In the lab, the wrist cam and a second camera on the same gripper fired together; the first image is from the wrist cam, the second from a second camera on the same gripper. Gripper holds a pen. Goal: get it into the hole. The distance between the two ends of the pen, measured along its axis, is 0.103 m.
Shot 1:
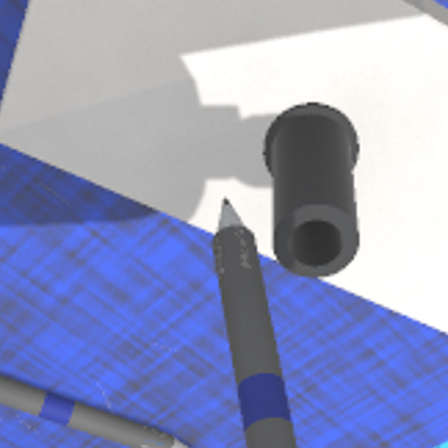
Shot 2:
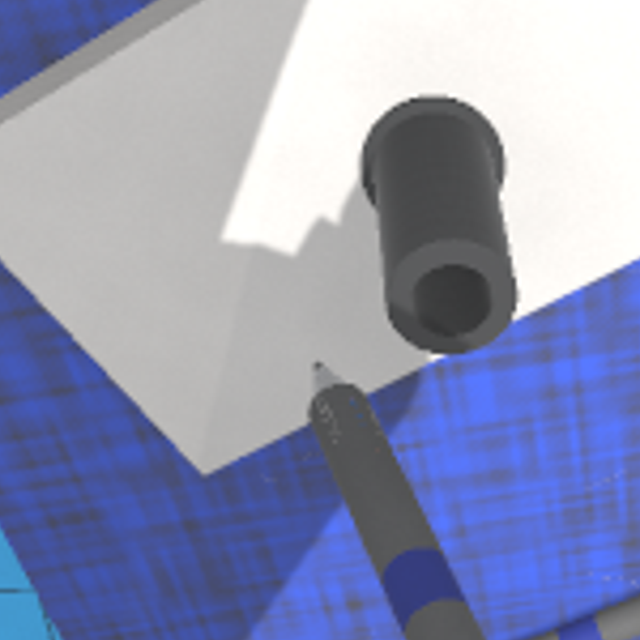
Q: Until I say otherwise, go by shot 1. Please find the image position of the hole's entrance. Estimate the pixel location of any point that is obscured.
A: (315, 243)

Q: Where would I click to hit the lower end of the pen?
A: (225, 199)

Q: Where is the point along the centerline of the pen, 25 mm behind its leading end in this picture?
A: (243, 294)

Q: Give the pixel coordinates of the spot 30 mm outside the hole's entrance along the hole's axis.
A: (320, 339)

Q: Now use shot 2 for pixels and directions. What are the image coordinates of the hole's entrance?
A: (452, 301)

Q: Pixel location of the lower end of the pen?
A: (317, 363)

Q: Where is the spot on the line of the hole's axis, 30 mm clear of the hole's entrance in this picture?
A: (471, 438)

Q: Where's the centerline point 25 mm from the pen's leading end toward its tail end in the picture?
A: (366, 469)

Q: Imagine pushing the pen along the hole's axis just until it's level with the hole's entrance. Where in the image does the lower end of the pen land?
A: (317, 362)

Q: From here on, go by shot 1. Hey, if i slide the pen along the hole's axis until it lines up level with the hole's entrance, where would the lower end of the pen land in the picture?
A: (225, 198)

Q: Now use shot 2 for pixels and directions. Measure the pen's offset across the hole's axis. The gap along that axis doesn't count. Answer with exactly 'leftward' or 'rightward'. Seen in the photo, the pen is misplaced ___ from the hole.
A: leftward

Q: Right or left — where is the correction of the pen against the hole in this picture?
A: Right

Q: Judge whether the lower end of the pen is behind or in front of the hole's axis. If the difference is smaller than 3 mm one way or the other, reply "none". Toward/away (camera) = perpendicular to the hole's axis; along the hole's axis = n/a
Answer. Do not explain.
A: Behind

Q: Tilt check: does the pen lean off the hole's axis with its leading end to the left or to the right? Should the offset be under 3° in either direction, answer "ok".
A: Left

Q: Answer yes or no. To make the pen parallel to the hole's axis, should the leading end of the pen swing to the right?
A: Yes
